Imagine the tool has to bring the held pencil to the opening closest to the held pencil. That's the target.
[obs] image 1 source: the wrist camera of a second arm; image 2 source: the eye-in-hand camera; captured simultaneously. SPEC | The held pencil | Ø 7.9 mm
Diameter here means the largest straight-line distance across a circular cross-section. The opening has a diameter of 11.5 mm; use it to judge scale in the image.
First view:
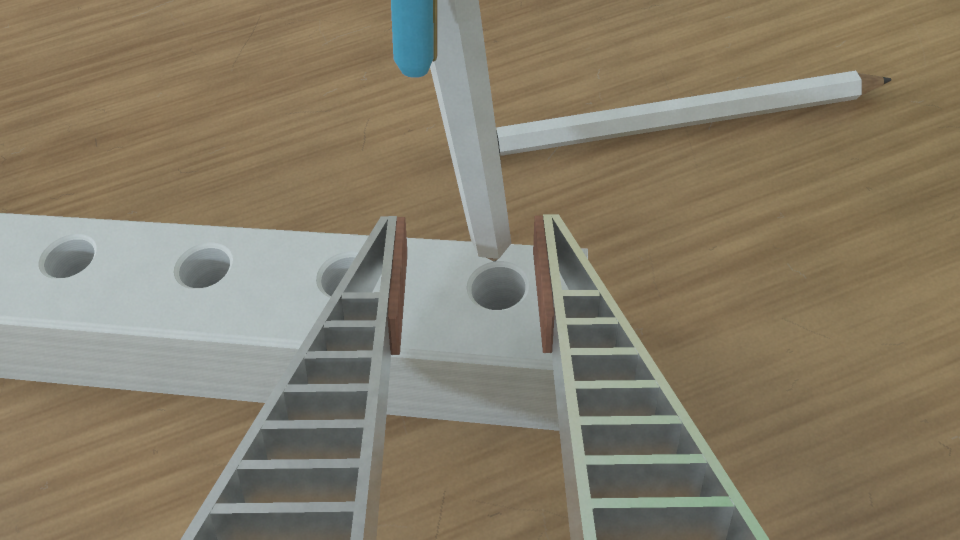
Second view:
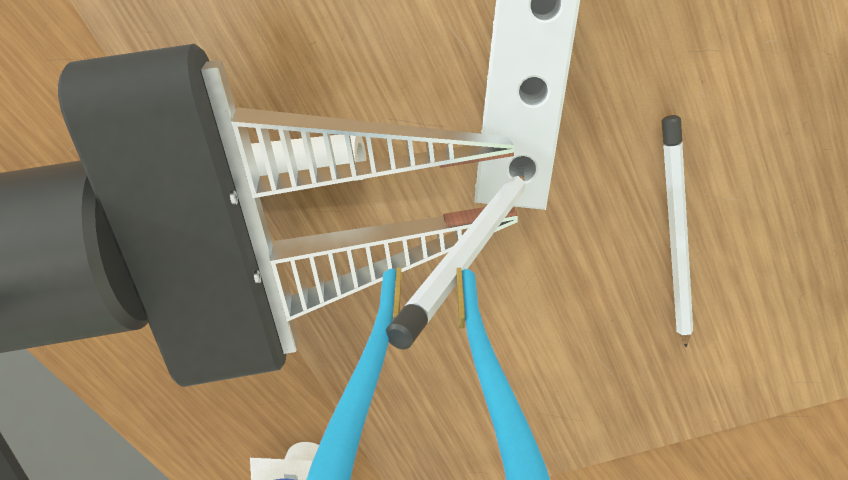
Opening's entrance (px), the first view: (498, 285)
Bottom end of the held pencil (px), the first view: (494, 259)
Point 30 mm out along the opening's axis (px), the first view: (484, 186)
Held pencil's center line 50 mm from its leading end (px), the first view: (472, 139)
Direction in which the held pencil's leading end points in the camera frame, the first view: [0.08, 0.36, 0.93]
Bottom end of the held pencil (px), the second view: (523, 176)
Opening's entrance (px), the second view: (522, 169)
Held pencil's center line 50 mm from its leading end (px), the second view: (484, 226)
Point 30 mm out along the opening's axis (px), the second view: (524, 195)
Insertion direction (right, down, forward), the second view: [0.11, -0.42, 0.90]
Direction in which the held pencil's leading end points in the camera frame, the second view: [0.40, -0.42, 0.81]
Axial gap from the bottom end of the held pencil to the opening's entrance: 9 mm
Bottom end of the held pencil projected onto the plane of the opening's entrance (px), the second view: (522, 169)
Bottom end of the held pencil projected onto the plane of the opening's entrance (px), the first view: (498, 285)
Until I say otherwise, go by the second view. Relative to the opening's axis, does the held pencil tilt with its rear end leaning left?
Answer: Yes
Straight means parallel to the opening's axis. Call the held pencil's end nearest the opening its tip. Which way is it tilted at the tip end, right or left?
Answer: right
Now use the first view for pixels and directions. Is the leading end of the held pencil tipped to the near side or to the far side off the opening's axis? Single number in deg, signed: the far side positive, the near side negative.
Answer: 17
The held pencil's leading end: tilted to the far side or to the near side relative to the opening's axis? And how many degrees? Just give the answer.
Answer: Far side, 17°
